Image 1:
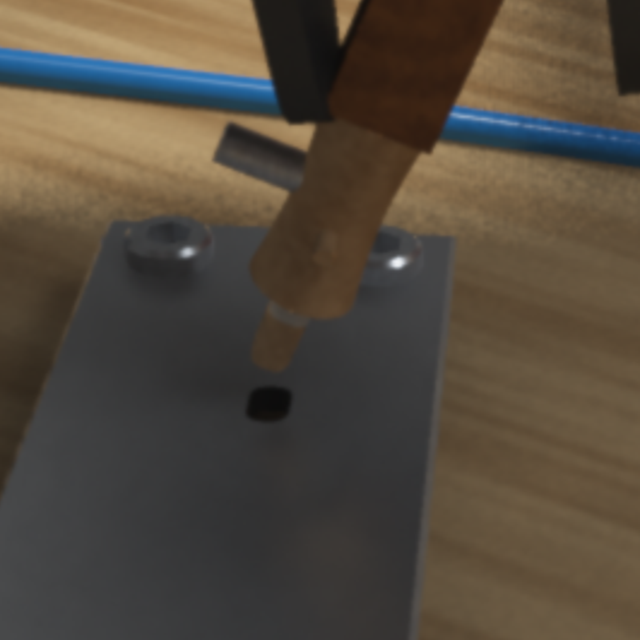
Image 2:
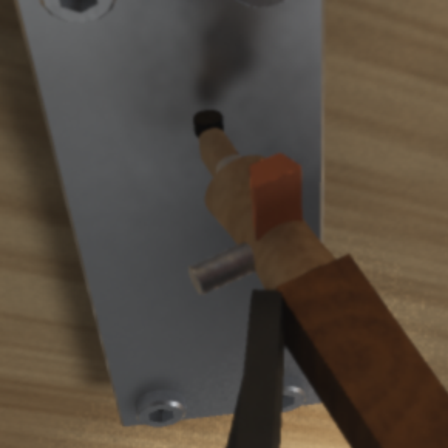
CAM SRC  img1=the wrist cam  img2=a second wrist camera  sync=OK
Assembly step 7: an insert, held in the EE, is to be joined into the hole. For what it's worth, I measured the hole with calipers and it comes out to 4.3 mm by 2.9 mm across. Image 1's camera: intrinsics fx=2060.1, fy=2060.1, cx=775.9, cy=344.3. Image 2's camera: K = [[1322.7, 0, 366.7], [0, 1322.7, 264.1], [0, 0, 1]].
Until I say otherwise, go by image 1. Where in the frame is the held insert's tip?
(269, 355)
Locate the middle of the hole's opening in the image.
(269, 403)
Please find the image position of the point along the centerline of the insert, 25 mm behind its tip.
(412, 40)
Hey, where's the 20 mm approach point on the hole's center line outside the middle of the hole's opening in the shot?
(259, 135)
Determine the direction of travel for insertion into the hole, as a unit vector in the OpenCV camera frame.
[-0.10, 0.85, 0.52]
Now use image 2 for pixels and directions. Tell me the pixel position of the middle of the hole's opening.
(208, 124)
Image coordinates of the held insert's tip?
(210, 142)
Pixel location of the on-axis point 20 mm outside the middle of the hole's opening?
(227, 296)
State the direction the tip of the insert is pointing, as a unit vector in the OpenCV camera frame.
[-0.51, -0.71, 0.49]
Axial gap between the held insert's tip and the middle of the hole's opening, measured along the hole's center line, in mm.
3.1 mm
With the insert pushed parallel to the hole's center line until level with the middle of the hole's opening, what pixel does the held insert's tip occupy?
(207, 117)
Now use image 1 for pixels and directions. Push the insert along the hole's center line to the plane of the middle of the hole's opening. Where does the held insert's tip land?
(270, 394)
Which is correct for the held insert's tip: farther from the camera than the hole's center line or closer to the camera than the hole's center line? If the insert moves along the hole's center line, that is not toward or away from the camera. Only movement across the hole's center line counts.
farther
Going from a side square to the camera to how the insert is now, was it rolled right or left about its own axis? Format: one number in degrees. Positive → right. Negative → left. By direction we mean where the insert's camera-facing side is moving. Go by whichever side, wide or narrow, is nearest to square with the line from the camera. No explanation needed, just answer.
6
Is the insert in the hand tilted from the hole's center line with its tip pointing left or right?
left
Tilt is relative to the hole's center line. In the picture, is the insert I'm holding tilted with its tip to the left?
Yes
